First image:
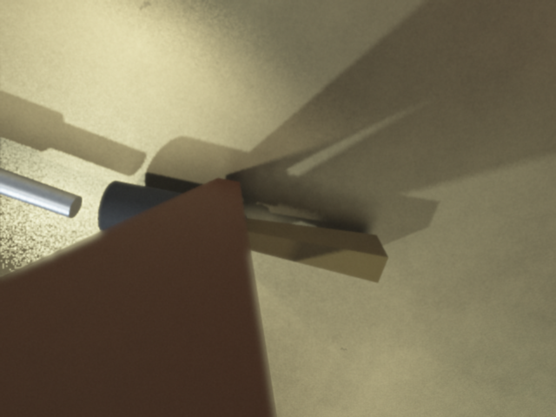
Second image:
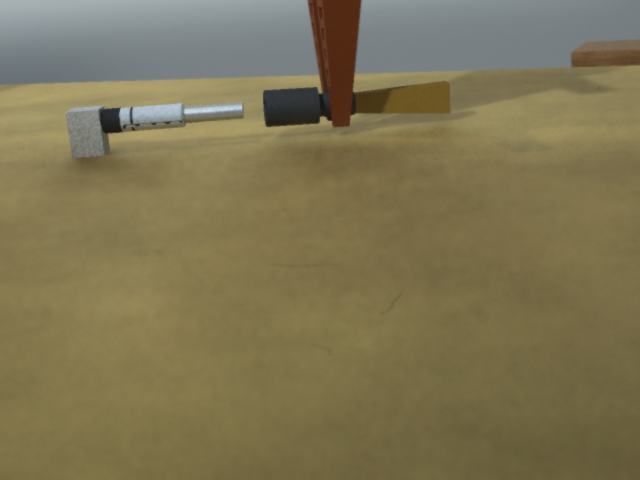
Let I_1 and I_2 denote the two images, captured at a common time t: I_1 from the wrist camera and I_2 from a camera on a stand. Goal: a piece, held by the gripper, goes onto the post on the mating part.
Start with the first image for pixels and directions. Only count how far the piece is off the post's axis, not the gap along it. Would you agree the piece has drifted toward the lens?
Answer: Yes

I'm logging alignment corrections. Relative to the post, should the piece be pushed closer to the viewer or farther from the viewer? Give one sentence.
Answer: It should be pushed farther from the viewer.

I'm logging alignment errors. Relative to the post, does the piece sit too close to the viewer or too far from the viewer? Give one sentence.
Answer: It sits too close to the viewer.

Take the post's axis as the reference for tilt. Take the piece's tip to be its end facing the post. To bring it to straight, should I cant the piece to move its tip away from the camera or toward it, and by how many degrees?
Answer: Tip toward the camera, 3°

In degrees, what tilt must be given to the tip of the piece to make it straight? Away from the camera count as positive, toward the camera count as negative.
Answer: -3°

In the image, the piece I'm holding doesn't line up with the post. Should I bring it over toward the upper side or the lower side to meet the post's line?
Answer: lower

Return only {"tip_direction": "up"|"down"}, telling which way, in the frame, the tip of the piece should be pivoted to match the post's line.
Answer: {"tip_direction": "up"}
